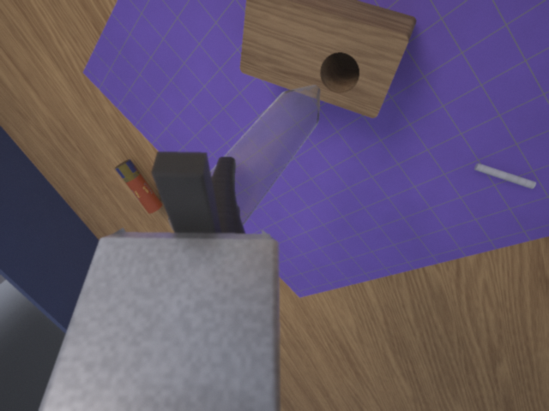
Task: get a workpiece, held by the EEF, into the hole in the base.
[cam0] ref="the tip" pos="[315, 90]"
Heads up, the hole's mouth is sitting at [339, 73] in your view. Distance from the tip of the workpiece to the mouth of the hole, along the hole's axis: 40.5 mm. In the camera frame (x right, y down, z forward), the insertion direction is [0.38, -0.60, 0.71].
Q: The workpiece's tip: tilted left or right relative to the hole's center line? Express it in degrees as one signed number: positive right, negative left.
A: 7

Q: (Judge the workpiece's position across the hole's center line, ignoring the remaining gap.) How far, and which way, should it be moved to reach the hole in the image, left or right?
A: 3.3 mm right

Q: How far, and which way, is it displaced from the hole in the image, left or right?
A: 3.3 mm left

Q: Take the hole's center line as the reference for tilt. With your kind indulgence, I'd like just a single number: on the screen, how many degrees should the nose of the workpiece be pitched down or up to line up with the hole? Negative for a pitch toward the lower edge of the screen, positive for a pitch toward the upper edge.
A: -10°

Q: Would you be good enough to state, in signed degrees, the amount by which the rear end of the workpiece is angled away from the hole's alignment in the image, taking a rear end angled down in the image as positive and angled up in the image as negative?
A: +10°

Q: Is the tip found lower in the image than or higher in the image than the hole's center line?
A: higher

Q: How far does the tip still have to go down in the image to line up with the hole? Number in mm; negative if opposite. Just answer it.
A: 3.8

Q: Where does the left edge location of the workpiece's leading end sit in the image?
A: [310, 88]

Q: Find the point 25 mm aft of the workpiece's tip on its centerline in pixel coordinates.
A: [293, 116]

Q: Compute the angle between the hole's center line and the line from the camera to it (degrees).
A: 22

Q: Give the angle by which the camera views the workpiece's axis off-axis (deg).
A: 39

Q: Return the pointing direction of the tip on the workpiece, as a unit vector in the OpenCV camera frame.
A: [0.48, -0.69, 0.54]

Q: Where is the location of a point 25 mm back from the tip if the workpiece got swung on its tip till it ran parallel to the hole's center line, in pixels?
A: [299, 108]
